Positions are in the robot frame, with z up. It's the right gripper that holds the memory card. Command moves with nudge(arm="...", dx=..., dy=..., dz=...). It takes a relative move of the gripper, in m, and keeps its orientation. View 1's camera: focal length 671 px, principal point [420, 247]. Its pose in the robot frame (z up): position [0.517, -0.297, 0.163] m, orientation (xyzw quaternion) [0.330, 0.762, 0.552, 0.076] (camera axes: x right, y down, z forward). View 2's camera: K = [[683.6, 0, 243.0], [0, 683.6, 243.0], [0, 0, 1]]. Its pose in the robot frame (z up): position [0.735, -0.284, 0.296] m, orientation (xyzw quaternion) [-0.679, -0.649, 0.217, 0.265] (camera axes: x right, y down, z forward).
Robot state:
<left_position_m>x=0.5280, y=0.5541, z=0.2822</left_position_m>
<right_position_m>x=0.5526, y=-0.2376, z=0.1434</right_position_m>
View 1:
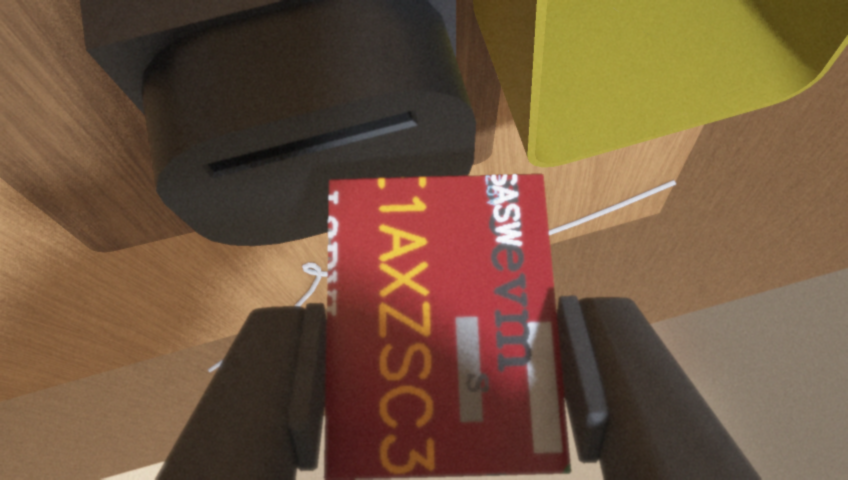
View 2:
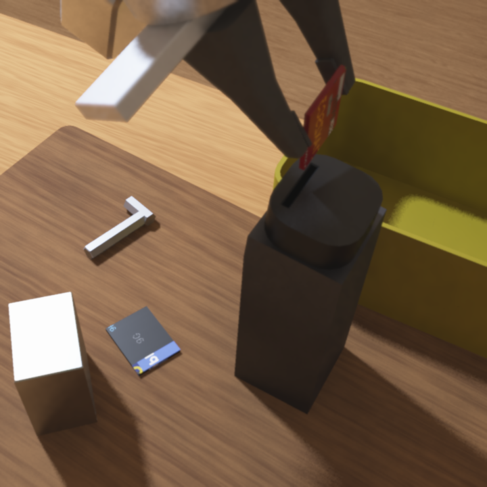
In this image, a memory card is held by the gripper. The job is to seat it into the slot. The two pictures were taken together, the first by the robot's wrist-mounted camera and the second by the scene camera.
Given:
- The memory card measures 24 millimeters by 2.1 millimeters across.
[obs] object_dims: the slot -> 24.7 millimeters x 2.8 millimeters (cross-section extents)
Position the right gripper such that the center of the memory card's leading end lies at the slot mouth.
nudge(arm="right", dx=0.0110, dy=-0.0068, dz=-0.0089)
